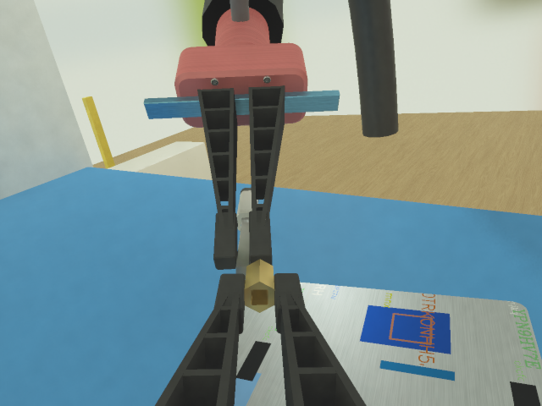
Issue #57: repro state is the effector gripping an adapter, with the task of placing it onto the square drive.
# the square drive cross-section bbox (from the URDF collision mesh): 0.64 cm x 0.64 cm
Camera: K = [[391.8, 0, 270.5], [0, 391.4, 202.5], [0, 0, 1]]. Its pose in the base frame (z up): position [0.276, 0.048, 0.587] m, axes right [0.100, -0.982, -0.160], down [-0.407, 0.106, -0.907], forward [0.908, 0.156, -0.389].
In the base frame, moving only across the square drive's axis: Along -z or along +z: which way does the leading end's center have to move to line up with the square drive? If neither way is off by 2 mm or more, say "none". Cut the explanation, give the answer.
none
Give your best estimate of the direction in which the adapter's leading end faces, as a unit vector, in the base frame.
[0.98, 0.15, -0.16]
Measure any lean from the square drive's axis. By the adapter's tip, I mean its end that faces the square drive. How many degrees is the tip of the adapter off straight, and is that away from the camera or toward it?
2°, away from the camera
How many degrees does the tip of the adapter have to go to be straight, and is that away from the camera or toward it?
2°, toward the camera
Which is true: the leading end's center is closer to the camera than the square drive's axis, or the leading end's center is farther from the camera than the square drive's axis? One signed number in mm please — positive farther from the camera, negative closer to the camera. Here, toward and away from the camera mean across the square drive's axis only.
0
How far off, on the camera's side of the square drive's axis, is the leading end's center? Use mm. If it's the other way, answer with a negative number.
0
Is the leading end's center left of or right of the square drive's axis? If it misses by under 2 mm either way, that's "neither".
Right
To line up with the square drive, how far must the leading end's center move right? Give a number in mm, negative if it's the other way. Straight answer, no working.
-8
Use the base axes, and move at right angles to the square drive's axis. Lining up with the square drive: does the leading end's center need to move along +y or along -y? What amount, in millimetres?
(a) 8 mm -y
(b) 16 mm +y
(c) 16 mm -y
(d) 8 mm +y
d
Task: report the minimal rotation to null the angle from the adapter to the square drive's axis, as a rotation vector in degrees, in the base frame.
[0, -3, 0]
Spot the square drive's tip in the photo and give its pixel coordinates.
(242, 272)
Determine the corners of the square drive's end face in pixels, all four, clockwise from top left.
(235, 266), (249, 266), (250, 278), (236, 279)
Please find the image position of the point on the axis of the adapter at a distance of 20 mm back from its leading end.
(259, 293)
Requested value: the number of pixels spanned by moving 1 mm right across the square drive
2.2
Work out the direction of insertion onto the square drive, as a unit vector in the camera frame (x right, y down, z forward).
[-0.03, -0.28, 0.96]
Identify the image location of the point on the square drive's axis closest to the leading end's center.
(242, 273)
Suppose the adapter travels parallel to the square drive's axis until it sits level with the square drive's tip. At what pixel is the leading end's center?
(259, 272)
